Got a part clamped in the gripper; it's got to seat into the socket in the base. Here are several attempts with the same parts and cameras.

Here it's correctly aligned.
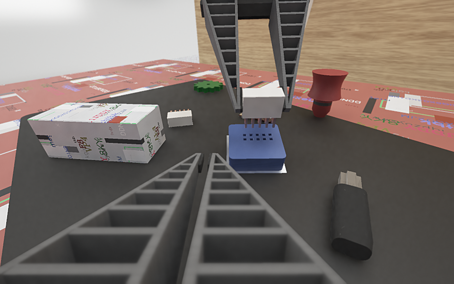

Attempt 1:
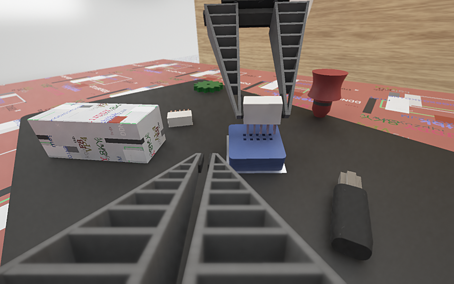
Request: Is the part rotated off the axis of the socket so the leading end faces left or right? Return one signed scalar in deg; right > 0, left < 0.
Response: 3
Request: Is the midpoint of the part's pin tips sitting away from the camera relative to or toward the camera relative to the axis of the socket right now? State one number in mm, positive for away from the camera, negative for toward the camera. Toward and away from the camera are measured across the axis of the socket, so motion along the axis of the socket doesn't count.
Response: 2
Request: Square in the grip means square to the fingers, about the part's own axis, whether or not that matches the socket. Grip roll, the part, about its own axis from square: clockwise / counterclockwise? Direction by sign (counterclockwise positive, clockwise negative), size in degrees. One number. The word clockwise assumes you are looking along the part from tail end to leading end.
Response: -7
